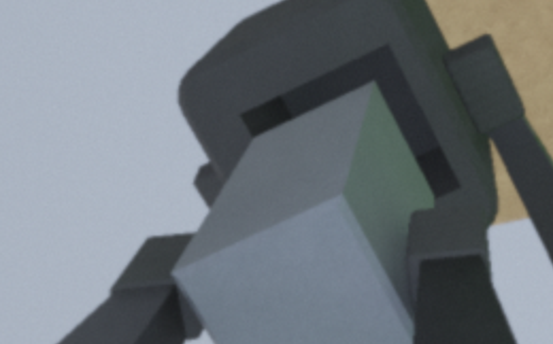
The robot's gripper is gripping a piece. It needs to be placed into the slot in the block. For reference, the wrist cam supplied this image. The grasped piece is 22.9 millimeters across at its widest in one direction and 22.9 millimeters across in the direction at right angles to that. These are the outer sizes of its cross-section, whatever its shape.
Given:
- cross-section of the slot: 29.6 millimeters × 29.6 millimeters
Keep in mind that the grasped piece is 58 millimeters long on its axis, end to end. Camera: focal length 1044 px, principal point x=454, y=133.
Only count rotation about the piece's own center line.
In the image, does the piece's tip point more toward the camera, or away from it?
Away
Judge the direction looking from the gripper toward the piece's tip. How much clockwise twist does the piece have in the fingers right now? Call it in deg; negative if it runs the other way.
-19.8
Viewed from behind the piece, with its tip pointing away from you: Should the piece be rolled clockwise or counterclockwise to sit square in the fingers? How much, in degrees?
Clockwise, 19.8°
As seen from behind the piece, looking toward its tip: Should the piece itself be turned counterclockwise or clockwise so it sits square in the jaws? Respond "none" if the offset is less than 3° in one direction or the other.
Clockwise
